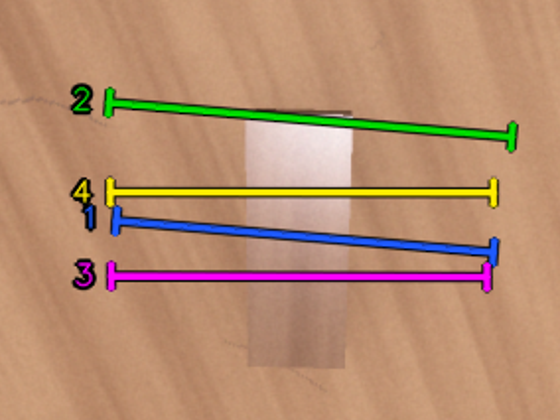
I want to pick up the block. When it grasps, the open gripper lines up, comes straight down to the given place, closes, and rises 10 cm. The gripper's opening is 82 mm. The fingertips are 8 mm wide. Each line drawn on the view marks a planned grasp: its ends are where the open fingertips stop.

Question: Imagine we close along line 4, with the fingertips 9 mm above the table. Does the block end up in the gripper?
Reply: Yes.
